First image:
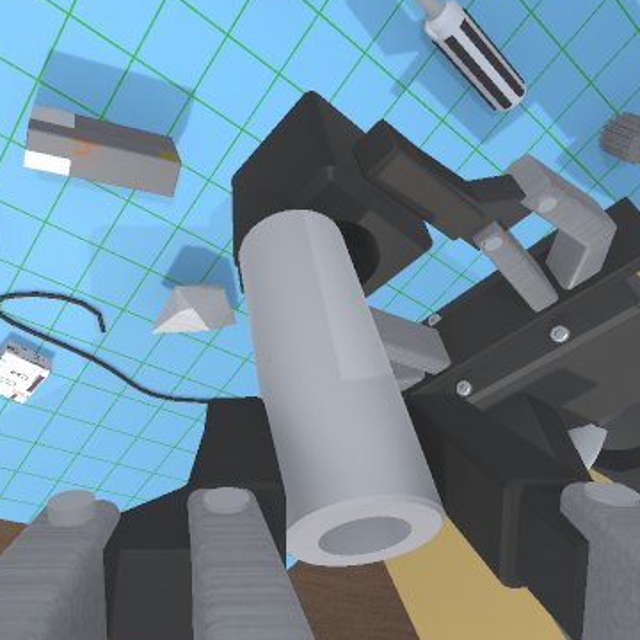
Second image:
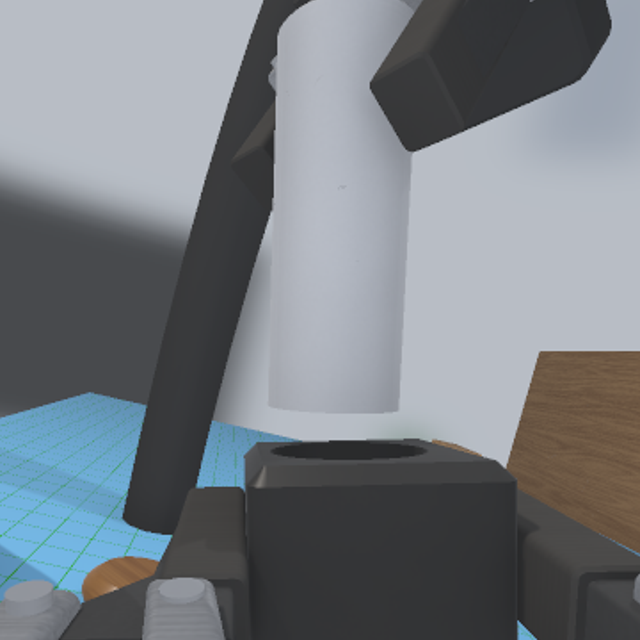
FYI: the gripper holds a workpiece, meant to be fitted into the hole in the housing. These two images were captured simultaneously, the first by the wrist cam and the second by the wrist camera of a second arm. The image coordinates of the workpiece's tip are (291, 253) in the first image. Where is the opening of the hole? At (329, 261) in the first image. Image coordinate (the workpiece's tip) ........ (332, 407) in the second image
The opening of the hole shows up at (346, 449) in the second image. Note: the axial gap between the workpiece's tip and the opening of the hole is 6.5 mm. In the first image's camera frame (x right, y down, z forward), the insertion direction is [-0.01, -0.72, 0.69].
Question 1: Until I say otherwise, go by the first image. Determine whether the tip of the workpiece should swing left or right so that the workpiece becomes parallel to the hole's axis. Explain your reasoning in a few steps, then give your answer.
Tip at (291, 253)
50 mm back along its center line: (341, 446)
If it were straight, that would be at (318, 447)
The difference has a component of 22.8 px right
At about 6.14 px/mm, that's 22.8 / 6.14 = 3.7 mm
Its back end leans asin(3.7 / 50) = 4° that way, so its tip points left
=> right
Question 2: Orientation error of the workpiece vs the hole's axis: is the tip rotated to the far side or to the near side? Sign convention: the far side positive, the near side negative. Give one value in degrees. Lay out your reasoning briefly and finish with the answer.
Tip at (291, 253)
50 mm back along its center line: (341, 446)
If it were straight, that would be at (318, 447)
The difference has a component of 3.0 px to the far side
At about 3.15 px/mm, that's 3.0 / 3.15 = 1.0 mm
Its back end leans asin(1.0 / 50) = 1° that way, so its tip points to the near side
=> -1
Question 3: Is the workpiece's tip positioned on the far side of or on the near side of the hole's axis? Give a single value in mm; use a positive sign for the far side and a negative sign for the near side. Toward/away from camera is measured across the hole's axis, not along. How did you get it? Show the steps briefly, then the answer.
The first image: tip at (291, 253), hole at (329, 261)
The second image: tip at (332, 407), hole at (346, 449)
Let g be the gap along the axis, d the offset away from the first image's camera, and s the offset to the right in the first image
s ≈ -8.4 mm
In the first image it looks -3.8 mm out along the axis: 0.66 g + 0.75 d + 0.03 s = -3.8
In the second image it looks 7.9 mm out along the axis: 0.99 g - 0.1 d - 0.05 s = 7.9
Solving: g = 6.5 mm, d = -10.5 mm
=> -10.5
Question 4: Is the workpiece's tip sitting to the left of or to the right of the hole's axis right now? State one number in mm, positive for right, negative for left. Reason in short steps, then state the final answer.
Tip at (291, 253), hole at (329, 261)
Gap along the axis ≈ 6.5 mm
Pushed straight in, it lands at (288, 235)
Its miss has a component of 35.3 px left
Scale that way ≈ 4.2 px/mm
Offset = 35.3 / 4.2 = 8.4 mm
=> -8.4
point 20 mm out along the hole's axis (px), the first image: (341, 320)
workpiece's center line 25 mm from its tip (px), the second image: (337, 269)
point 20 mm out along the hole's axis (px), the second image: (344, 325)
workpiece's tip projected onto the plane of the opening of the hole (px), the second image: (332, 442)
